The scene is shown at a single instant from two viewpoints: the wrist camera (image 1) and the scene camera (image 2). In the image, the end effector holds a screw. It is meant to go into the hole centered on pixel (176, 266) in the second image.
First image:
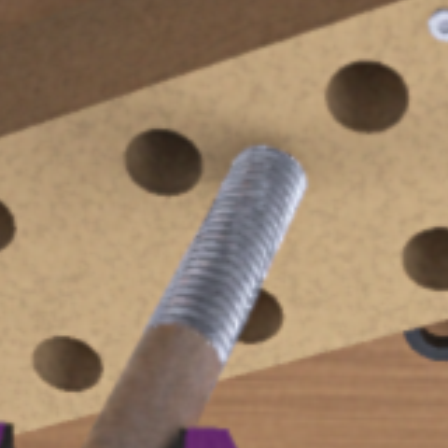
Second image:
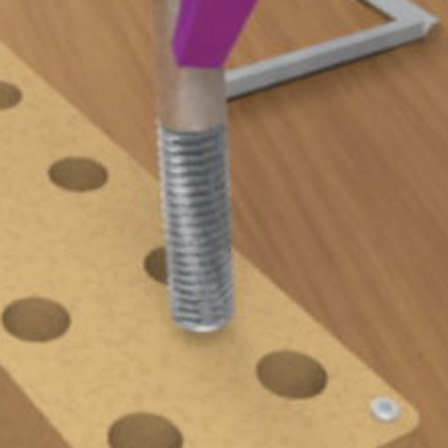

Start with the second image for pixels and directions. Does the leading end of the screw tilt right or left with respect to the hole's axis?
right
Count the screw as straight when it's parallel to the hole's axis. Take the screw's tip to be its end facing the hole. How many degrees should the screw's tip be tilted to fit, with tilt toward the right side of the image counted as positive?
-10°
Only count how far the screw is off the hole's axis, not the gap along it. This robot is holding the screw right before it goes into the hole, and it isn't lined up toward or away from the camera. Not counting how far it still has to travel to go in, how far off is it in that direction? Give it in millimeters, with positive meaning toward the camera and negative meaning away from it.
+16 mm
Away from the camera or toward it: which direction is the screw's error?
Toward the camera.
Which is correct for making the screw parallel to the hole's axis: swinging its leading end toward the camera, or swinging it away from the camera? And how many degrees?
away, 9°
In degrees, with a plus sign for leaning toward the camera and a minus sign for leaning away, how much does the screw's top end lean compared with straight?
-9°
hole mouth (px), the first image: (163, 163)
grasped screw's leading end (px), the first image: (271, 173)
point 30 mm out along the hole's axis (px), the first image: (123, 278)
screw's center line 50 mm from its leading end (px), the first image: (150, 416)
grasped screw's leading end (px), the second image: (202, 316)
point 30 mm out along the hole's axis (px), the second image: (193, 135)
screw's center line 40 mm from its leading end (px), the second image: (191, 112)
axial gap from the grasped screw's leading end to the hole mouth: 0.002 m
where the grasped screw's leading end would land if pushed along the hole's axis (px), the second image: (200, 325)
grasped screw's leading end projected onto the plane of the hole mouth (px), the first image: (272, 165)
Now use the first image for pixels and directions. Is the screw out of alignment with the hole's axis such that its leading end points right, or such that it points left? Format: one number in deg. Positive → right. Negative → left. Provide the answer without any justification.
+9
